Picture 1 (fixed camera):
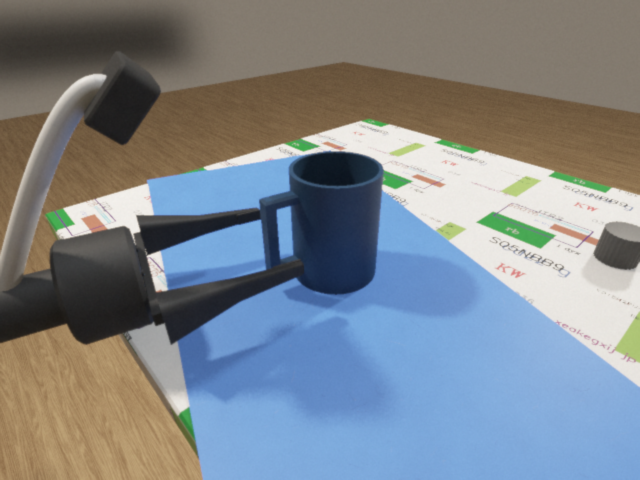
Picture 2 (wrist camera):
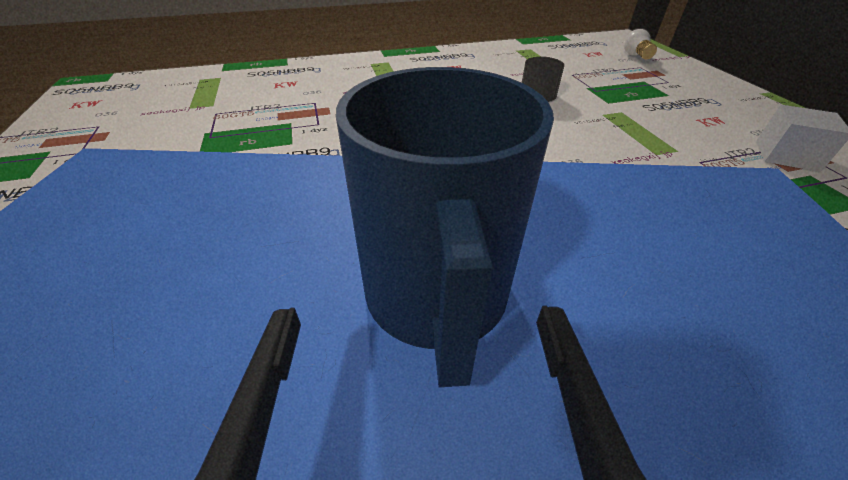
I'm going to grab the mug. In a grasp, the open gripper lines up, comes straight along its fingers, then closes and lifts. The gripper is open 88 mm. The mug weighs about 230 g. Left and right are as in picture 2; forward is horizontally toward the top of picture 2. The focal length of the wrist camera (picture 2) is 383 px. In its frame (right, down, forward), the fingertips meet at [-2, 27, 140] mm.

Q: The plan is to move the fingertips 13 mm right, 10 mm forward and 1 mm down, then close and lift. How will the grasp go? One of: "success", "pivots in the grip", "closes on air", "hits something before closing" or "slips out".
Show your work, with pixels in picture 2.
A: Open fingertips: [339, 296] and [566, 295]
Their height above the table: 43 mm
Way in: clear.
The fingers overlap it by 26 mm from their tips.
Width at the pads: 11 mm
Once gripped, the pads press on it head-on.
Weight: about 230 g
Center of mass: [440, 234]
The pads can hold that.
Answer: success

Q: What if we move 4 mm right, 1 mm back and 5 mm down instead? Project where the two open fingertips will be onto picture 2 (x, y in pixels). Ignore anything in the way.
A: [312, 324] and [548, 322]

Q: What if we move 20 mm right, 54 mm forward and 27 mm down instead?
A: [374, 258] and [543, 257]

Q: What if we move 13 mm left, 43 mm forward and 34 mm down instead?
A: [307, 284] and [480, 282]

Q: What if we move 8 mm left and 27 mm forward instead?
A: [294, 260] and [505, 259]

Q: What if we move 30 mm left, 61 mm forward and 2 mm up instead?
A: [264, 205] and [448, 205]
